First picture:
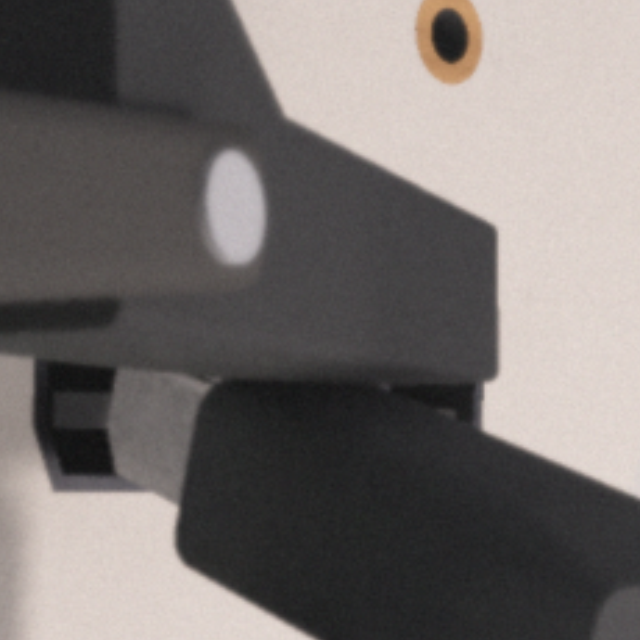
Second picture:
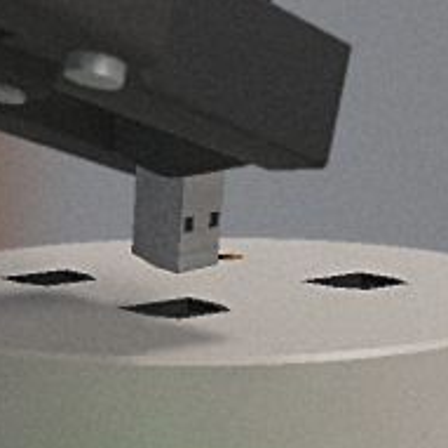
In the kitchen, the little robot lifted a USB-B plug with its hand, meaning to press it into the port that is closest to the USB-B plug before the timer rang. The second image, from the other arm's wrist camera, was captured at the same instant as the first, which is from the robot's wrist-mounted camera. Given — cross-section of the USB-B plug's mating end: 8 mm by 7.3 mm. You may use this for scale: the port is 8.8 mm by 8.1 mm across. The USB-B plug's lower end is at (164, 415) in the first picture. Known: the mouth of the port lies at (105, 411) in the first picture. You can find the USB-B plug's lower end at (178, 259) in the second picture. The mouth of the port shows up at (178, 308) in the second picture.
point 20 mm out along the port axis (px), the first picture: (326, 427)
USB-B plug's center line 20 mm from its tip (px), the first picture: (366, 515)
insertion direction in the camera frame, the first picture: [-0.79, -0.09, 0.60]
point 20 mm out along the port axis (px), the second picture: (177, 132)
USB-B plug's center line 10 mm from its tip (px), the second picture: (184, 175)
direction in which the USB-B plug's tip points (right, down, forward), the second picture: [-0.04, 0.92, 0.39]
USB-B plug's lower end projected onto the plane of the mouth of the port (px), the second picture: (178, 308)
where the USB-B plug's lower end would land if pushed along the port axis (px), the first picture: (105, 411)

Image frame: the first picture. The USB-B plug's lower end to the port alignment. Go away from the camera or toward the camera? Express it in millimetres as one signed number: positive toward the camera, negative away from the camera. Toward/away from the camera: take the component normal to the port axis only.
0.0

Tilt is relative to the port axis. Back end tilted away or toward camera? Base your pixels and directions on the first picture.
toward

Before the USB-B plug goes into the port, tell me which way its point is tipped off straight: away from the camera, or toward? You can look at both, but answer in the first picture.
Away

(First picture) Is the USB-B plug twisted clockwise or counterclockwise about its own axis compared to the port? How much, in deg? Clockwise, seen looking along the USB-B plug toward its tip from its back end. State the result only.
0°

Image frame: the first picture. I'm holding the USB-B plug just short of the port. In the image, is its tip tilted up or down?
Up

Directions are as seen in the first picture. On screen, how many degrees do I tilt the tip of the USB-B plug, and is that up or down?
13°, down
